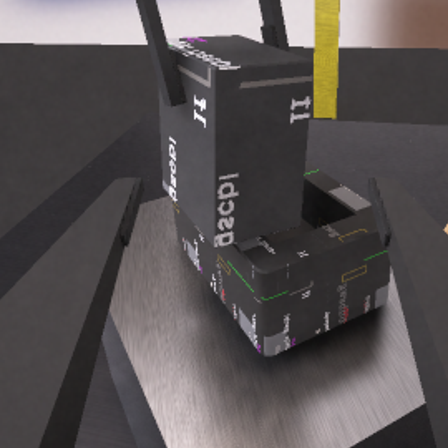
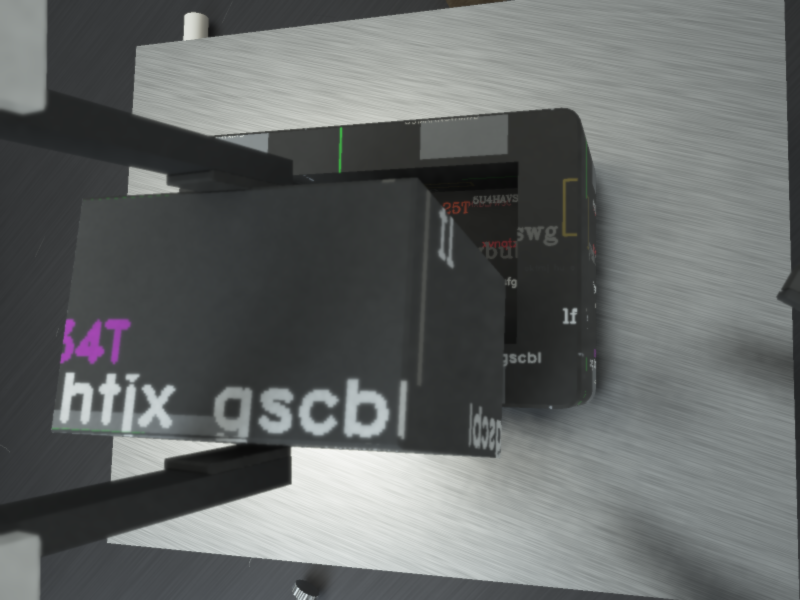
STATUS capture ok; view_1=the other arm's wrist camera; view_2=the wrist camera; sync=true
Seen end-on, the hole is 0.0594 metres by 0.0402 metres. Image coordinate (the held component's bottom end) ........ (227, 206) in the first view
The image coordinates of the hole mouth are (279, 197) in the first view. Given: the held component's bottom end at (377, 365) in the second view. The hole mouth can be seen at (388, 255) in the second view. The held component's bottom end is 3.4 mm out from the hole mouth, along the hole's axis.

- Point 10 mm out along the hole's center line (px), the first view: (278, 178)
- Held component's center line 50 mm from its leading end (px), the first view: (228, 91)
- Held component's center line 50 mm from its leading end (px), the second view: (275, 328)
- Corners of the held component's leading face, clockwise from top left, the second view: (272, 288), (503, 284), (498, 455), (259, 442)
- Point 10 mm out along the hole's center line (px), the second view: (373, 247)
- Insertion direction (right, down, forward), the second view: [0.30, 0.10, 0.95]
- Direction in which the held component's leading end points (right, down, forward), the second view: [0.31, 0.20, 0.93]
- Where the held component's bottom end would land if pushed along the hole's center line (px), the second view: (382, 366)
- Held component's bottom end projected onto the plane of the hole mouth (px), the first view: (227, 213)
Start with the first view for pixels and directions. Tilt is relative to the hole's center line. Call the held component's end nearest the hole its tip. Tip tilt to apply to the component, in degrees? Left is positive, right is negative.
-5°
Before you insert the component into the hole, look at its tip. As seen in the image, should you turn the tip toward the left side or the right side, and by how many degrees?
The right side, 5 degrees
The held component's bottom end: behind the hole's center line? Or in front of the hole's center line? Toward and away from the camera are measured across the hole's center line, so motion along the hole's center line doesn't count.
In front
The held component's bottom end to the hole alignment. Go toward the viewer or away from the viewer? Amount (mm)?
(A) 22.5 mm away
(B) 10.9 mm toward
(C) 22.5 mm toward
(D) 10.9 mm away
D
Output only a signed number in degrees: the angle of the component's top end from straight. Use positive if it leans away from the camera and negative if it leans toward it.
3
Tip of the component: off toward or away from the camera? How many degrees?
Toward, 3°
